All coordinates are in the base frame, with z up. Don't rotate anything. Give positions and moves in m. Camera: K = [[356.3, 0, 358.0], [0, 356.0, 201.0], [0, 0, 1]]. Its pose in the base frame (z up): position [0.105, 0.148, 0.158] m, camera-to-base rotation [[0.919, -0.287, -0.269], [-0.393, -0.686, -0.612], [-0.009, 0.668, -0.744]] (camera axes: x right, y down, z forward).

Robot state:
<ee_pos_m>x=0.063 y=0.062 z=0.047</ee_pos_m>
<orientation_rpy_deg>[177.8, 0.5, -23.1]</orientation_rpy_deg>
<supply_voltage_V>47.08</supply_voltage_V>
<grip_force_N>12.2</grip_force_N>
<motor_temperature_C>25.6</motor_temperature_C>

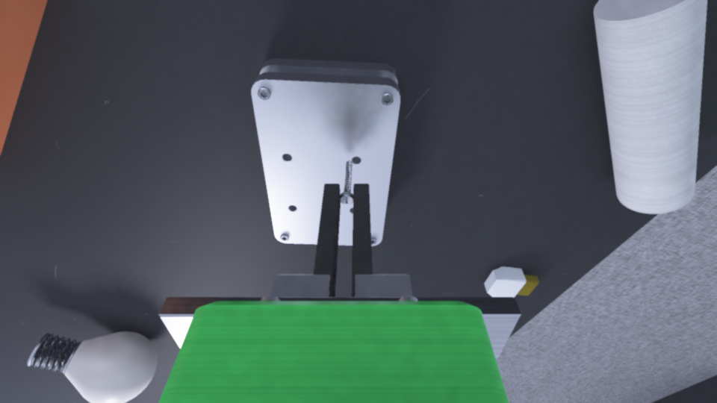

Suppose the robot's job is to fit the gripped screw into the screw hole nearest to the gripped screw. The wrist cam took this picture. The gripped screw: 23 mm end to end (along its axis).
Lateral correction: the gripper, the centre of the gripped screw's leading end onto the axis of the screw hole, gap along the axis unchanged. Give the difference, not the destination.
x=0.002 y=-0.004 z=0.000
